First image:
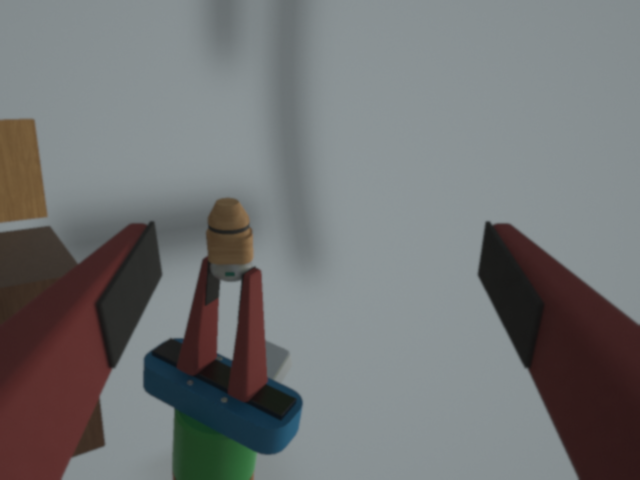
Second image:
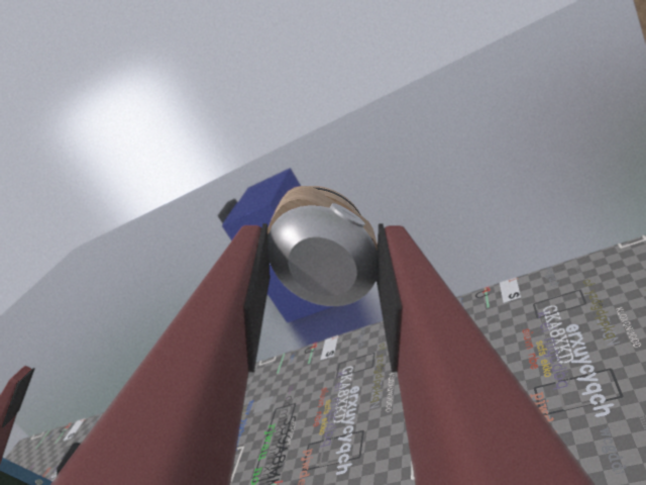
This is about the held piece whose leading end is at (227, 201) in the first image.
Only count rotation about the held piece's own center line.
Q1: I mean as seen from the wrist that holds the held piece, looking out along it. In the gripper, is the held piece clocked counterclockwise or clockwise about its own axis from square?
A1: clockwise
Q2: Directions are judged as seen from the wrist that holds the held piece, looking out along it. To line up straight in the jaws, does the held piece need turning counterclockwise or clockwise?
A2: counterclockwise
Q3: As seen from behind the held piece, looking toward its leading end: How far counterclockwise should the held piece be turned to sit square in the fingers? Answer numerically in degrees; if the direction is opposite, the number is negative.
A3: 31
